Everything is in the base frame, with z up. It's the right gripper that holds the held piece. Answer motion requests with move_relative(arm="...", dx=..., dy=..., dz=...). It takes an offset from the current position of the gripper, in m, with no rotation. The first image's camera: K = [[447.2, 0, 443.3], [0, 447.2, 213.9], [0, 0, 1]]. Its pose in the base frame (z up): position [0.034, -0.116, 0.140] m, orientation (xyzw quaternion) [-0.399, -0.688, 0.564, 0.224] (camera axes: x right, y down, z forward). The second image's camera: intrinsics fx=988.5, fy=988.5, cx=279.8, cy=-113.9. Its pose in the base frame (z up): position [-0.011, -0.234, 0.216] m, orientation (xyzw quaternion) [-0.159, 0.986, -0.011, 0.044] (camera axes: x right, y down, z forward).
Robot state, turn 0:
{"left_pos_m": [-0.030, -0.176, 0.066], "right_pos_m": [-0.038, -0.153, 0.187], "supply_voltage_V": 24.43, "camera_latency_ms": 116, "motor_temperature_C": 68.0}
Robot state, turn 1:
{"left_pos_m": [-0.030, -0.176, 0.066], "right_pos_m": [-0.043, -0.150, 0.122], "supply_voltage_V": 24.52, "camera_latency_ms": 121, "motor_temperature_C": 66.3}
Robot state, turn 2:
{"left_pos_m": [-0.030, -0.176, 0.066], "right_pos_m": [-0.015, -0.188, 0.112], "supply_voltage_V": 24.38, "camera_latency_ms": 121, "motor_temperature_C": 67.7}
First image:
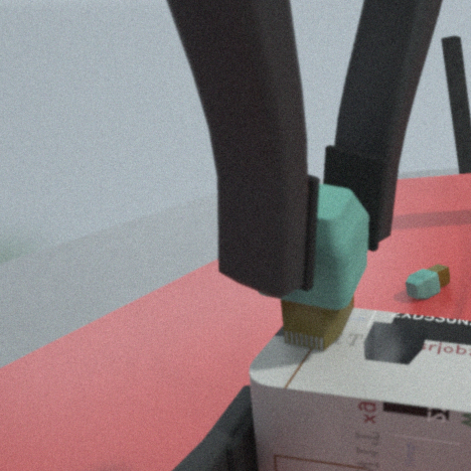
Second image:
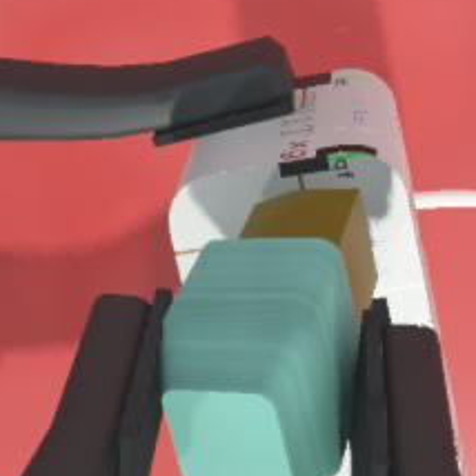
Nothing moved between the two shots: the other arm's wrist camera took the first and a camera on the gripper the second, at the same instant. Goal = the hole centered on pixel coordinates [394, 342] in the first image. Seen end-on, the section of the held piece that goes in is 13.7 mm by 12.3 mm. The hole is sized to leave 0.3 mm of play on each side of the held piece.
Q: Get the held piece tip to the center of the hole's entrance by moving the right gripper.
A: move_relative(arm="right", dx=-0.008, dy=0.015, dz=-0.006)
